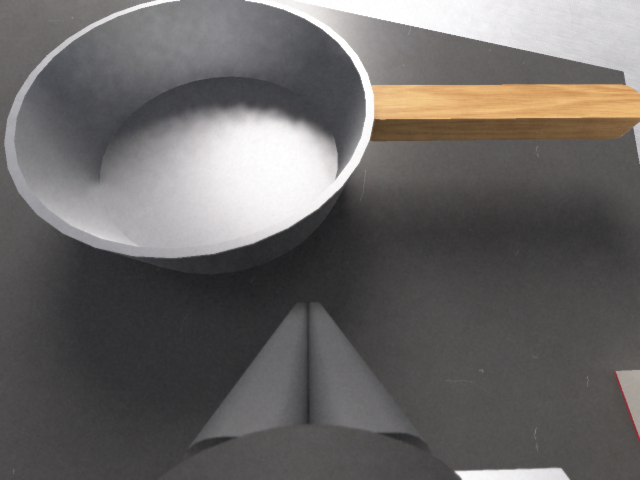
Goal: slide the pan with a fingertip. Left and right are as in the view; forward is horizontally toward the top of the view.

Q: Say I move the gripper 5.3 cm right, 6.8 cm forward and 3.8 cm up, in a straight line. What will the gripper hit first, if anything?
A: Nothing

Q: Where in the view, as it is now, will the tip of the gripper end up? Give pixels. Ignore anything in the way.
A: [448, 121]

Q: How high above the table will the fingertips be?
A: 5.5 cm
